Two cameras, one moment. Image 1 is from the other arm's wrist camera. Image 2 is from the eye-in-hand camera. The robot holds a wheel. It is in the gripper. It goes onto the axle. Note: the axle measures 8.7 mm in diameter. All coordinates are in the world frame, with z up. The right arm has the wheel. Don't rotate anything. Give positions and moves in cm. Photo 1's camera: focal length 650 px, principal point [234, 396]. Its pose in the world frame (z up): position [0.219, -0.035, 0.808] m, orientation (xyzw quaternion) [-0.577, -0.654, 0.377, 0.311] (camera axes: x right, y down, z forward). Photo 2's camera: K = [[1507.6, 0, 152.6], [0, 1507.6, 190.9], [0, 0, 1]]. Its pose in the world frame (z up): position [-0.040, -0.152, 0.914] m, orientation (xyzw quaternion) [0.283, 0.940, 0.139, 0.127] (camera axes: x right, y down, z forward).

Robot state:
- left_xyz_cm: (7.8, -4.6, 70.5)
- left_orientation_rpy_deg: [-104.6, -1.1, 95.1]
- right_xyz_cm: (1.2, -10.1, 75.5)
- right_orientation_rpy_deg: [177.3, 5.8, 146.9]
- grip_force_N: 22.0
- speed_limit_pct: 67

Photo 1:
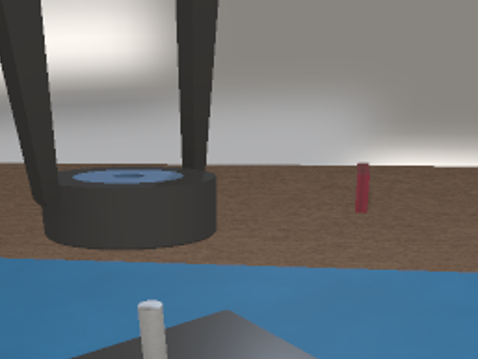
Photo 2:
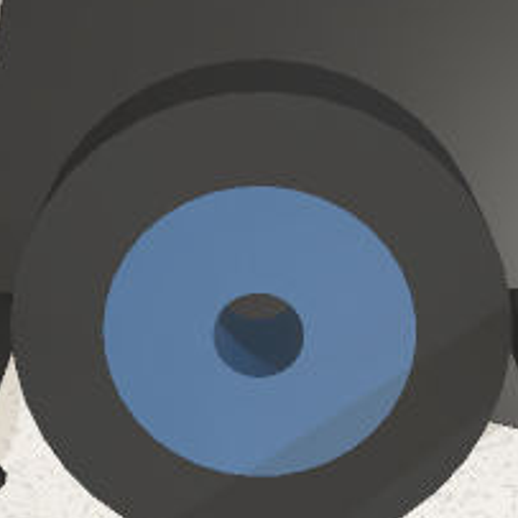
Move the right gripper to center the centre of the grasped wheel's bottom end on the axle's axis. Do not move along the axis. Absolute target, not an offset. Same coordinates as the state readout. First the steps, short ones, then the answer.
Now at (1.2, -10.1, 75.5)
Move by (0.1, 0.4, 0.0)
x: 1.2 + 0.1 = 1.3
y: -10.1 + 0.4 = -9.7
z: 75.5 + 0.0 = 75.5
Final answer: (1.3, -9.7, 75.5)
